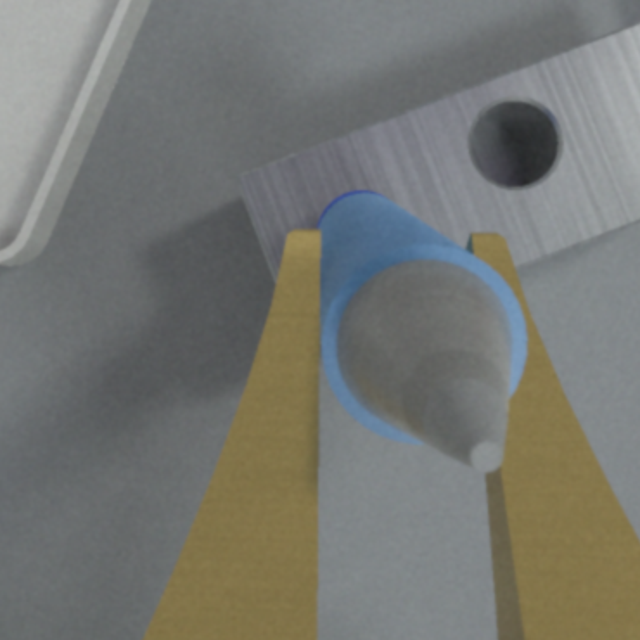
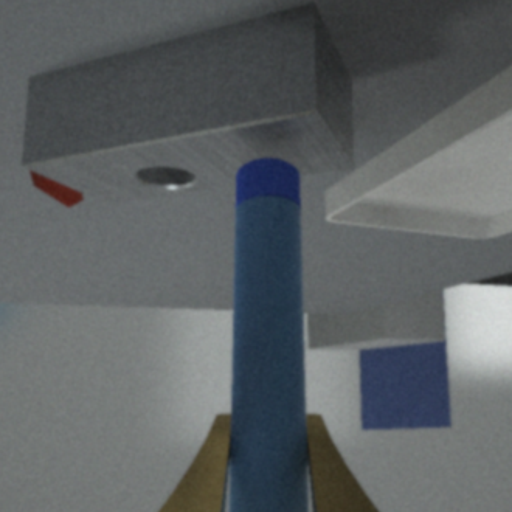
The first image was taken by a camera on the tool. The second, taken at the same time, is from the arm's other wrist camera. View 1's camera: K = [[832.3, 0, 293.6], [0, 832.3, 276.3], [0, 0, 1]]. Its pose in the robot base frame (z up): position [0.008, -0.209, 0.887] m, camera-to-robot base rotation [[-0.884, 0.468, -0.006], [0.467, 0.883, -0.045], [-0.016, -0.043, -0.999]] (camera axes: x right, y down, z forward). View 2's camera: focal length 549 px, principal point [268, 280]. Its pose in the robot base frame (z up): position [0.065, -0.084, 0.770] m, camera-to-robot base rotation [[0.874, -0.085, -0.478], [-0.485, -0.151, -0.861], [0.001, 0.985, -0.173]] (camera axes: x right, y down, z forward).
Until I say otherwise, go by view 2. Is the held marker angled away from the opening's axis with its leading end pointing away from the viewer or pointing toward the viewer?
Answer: Away

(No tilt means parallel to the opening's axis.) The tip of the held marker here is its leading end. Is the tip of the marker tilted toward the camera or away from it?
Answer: away

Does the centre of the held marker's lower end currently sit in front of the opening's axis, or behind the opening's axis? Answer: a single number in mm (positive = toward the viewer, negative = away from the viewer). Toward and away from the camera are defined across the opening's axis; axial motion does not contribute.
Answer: 24.9

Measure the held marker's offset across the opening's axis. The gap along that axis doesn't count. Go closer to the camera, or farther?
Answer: Farther.

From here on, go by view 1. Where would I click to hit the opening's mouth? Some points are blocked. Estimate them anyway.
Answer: [515, 143]

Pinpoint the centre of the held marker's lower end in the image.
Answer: [360, 234]

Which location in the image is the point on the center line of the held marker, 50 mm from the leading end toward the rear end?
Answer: [379, 267]

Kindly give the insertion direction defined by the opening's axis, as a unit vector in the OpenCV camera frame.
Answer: [0.02, 0.04, 1.00]

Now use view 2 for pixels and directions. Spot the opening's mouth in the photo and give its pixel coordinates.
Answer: [166, 178]

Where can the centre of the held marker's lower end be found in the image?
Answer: [268, 173]

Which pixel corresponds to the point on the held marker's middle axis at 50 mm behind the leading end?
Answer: [268, 337]

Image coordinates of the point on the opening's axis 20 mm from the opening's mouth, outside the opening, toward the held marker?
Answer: [164, 236]

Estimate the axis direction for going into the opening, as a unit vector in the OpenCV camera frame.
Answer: [0.00, -0.98, 0.17]

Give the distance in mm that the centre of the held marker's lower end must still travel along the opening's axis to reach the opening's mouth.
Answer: 6.6 mm

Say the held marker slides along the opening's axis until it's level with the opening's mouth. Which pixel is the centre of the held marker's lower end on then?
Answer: [268, 152]

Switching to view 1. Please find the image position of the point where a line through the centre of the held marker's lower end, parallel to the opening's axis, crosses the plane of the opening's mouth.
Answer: [358, 237]

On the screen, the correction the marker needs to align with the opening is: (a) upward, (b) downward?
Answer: (a) upward
